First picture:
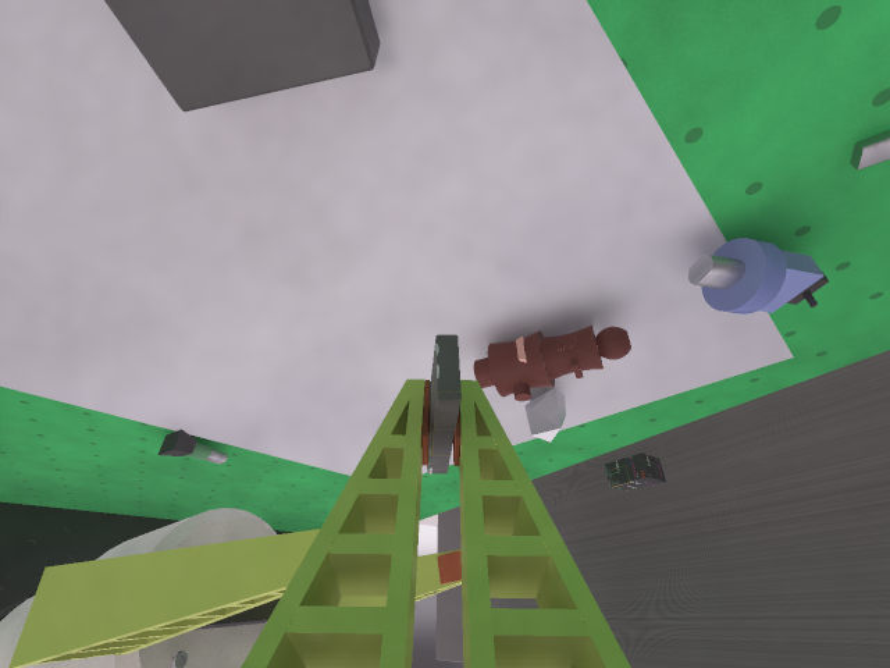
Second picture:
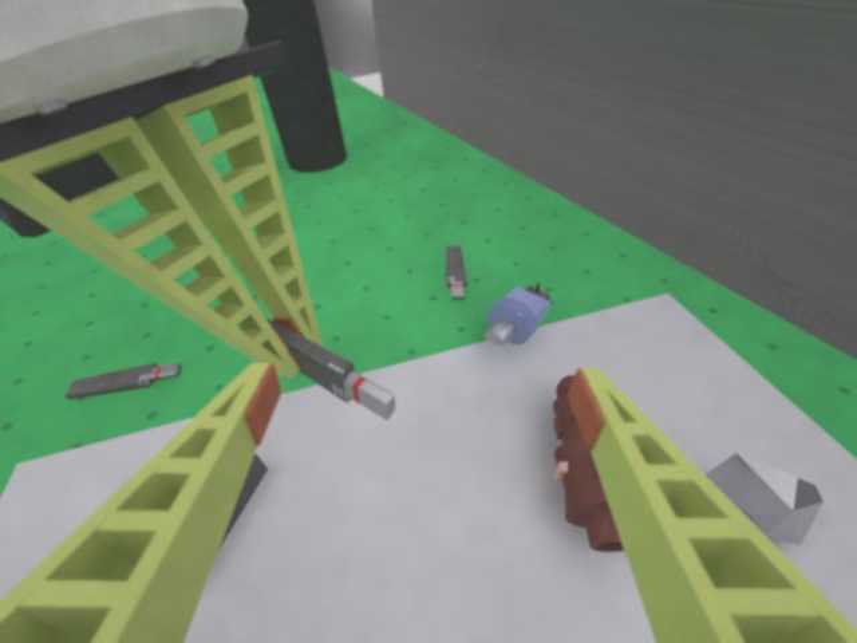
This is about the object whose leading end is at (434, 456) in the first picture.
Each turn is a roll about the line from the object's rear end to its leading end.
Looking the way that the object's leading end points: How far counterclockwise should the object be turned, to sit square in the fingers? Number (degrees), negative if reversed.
-3
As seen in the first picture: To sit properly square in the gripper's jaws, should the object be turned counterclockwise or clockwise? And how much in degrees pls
clockwise, 3°
